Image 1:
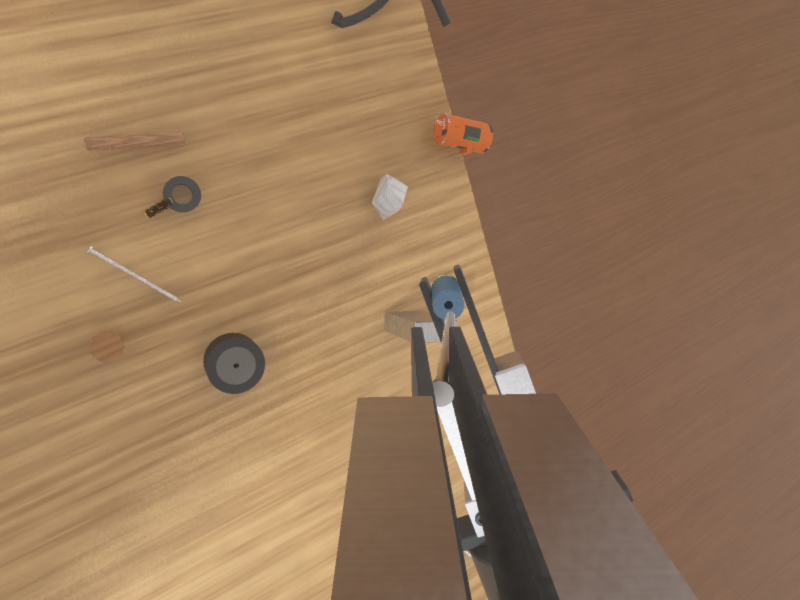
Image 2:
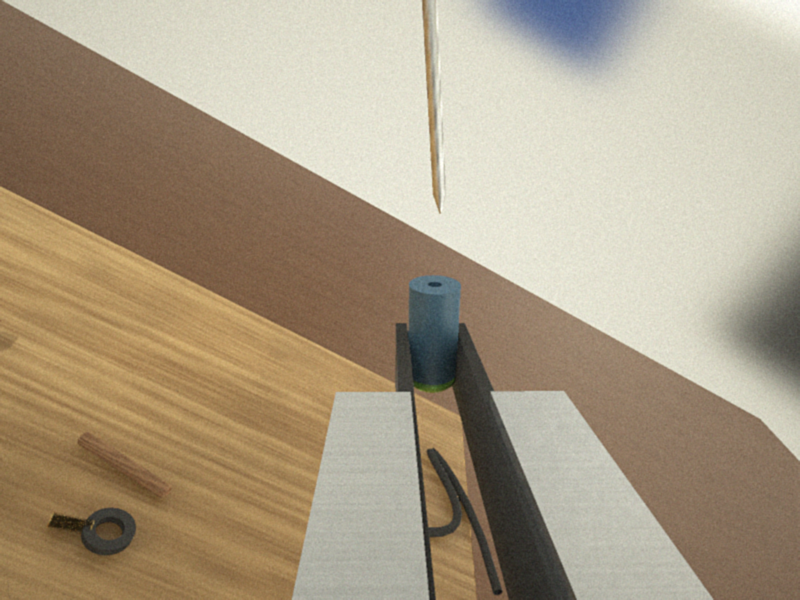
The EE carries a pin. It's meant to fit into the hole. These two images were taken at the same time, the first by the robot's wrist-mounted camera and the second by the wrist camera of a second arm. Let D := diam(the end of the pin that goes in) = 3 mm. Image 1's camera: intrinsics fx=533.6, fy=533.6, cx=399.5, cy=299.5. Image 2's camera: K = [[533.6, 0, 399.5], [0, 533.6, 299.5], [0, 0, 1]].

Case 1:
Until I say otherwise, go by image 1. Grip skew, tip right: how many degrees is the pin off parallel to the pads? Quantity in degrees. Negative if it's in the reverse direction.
8.5

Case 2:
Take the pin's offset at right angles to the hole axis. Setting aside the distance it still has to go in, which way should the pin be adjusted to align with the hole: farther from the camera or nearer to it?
Farther

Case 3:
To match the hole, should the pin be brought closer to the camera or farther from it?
Farther

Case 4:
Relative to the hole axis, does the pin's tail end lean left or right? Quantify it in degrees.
left, 5.2°
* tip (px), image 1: [451, 311]
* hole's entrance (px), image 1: [448, 305]
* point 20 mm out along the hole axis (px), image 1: [451, 321]
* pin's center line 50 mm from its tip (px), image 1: [443, 367]
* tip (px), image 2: [440, 213]
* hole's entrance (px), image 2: [434, 284]
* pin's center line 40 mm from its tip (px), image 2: [430, 15]
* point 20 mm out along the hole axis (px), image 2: [437, 200]
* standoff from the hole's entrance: 16 mm
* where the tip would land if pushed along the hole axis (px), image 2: [437, 281]
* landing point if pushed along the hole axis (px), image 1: [448, 299]
